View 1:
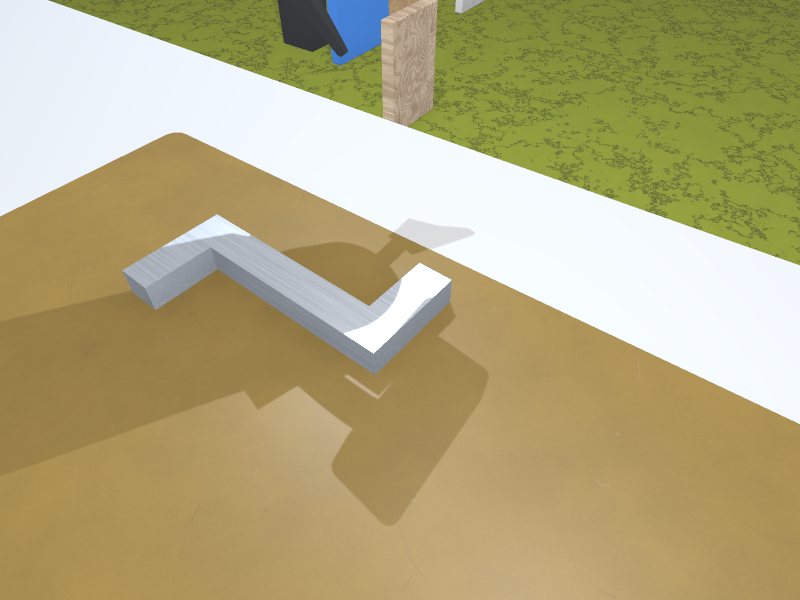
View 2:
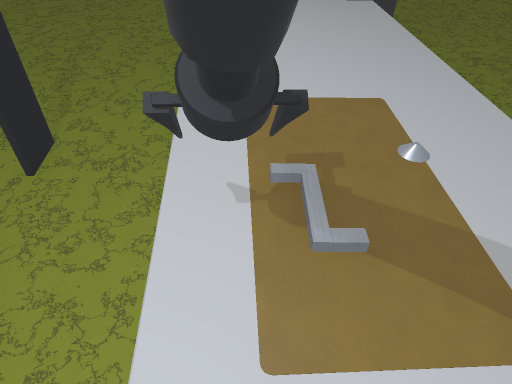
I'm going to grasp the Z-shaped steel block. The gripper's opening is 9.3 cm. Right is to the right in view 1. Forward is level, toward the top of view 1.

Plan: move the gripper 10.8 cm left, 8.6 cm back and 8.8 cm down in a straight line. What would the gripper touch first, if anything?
Nothing
